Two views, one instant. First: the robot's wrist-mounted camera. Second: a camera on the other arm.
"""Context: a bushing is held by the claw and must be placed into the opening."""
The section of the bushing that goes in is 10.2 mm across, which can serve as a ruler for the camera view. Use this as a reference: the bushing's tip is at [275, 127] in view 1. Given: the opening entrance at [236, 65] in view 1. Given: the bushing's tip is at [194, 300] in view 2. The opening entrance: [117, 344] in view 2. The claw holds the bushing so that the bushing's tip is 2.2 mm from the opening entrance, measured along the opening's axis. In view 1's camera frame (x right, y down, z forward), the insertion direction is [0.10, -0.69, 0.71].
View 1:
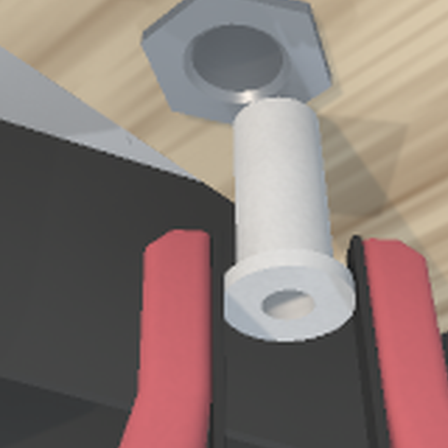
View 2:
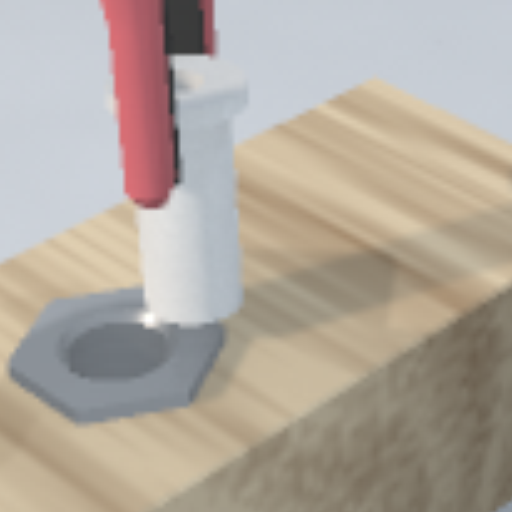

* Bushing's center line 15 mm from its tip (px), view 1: [282, 229]
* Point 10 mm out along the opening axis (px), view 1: [230, 128]
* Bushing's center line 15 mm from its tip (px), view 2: [183, 170]
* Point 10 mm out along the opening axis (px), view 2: [105, 264]
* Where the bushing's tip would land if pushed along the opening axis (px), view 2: [196, 316]
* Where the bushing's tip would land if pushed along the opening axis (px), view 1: [276, 113]
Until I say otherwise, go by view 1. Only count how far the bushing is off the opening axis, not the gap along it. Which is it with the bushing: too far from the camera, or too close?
Too far from the camera, 7.6 mm.
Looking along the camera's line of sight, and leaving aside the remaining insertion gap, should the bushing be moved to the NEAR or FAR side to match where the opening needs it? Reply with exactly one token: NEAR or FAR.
NEAR
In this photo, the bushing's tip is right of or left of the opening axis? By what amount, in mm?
5.1 mm right
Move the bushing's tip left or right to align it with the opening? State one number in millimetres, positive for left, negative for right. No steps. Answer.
5.1
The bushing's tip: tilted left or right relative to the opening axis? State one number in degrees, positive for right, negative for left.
-5
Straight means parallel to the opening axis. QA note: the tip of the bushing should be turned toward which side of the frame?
Right
